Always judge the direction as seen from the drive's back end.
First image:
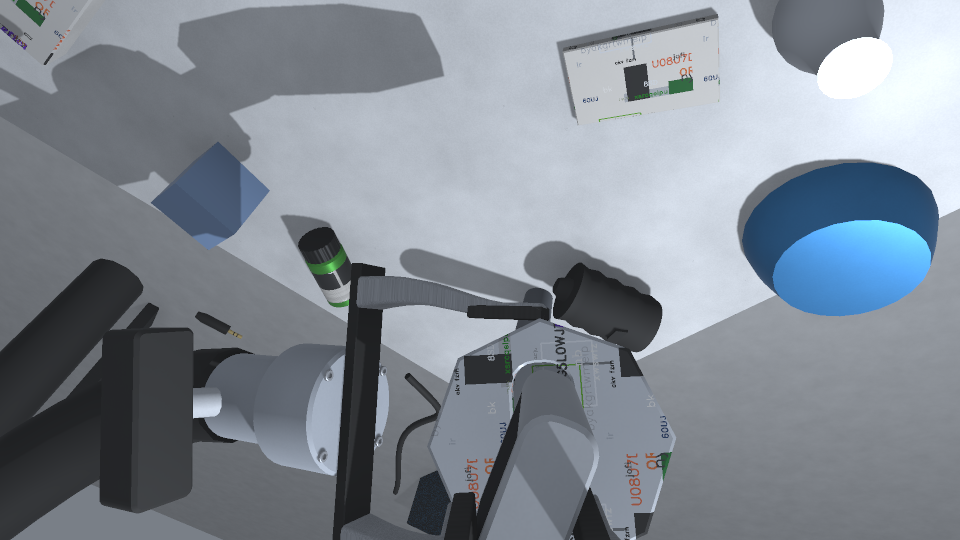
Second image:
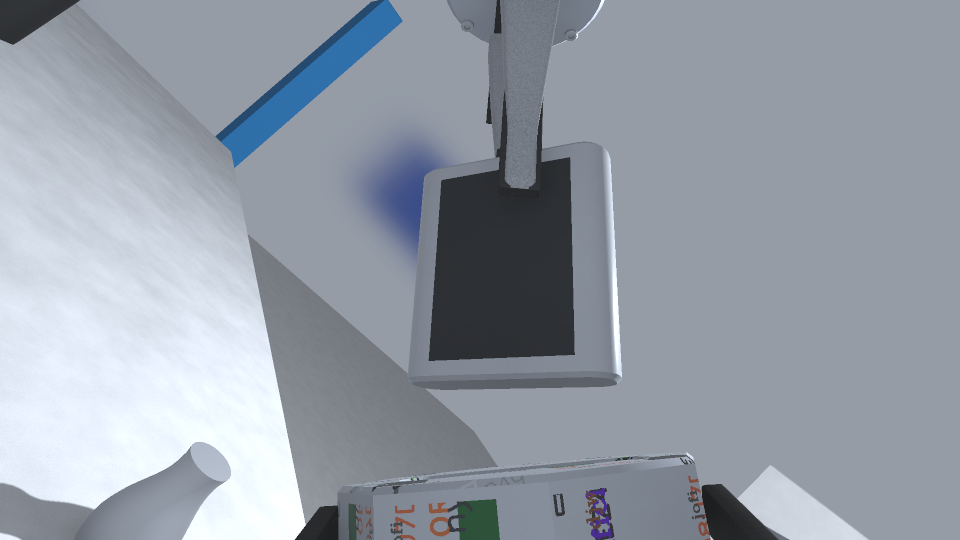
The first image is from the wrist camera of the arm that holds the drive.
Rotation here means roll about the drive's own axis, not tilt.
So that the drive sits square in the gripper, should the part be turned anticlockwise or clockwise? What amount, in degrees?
anticlockwise, 25 degrees
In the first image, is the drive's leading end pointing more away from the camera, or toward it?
away
